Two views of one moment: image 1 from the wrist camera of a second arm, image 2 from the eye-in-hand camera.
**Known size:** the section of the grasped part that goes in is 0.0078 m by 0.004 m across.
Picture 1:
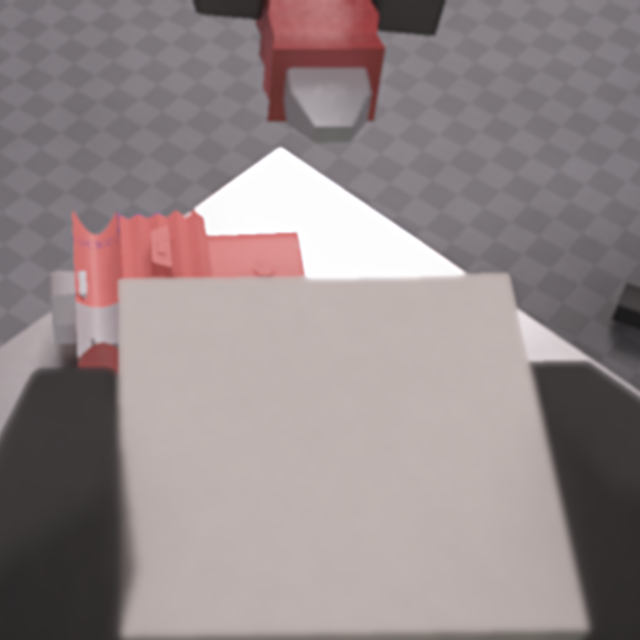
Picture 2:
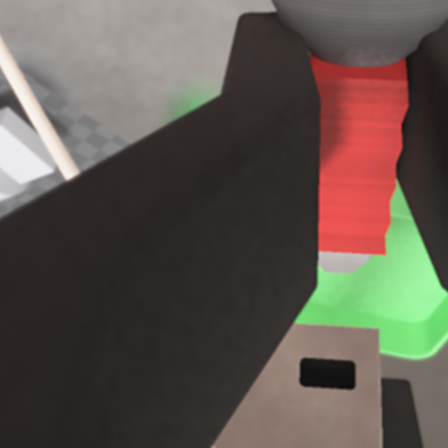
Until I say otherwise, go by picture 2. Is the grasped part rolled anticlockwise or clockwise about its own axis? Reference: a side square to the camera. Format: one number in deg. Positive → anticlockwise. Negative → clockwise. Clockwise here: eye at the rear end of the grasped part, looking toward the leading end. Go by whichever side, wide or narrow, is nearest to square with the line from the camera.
4.1

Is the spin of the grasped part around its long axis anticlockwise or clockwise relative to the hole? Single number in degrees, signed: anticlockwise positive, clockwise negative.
0.0

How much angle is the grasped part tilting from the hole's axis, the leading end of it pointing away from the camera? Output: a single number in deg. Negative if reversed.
-6.1

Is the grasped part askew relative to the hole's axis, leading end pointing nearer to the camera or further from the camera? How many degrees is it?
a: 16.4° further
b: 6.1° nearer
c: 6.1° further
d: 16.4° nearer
b

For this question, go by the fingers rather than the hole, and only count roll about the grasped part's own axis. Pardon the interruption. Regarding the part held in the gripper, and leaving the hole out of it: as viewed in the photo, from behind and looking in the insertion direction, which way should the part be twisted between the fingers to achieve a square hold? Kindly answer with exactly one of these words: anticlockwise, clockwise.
anticlockwise

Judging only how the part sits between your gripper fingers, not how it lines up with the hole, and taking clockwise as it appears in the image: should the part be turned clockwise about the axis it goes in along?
No
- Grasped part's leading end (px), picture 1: (333, 134)
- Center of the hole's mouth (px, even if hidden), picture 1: (368, 383)
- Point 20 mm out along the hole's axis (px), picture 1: (343, 206)
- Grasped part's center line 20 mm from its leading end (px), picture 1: (313, 18)
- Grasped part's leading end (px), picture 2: (337, 267)
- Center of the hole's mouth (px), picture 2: (327, 373)
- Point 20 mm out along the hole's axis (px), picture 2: (334, 307)
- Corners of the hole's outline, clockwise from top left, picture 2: (299, 356), (355, 360), (356, 390), (298, 386)
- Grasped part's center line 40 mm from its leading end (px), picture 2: (361, 16)
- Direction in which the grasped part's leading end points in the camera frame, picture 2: [0.02, 0.76, 0.65]
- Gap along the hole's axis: 29.8 mm
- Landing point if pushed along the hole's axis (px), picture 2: (327, 371)
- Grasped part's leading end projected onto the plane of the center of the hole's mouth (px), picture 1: (367, 385)
